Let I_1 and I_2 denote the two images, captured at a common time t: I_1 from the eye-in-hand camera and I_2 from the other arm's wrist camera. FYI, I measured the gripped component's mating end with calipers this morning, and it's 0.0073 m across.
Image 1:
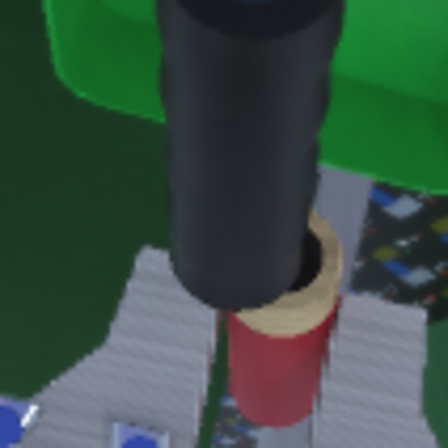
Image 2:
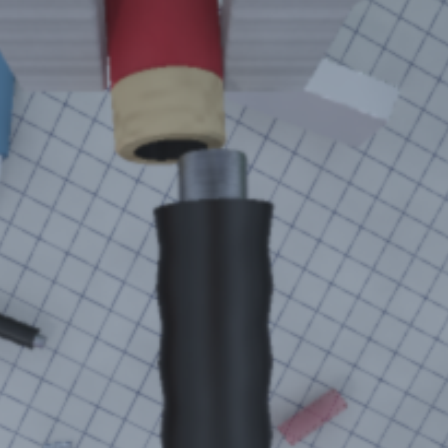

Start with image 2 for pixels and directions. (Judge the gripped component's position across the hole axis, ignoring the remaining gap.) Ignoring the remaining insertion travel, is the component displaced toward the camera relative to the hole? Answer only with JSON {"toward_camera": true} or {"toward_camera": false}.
{"toward_camera": true}
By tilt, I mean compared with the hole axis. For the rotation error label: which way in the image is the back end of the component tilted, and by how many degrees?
Left, 2°
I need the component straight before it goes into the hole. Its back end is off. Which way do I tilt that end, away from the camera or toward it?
Toward the camera.
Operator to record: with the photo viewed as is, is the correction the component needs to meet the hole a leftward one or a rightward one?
Leftward
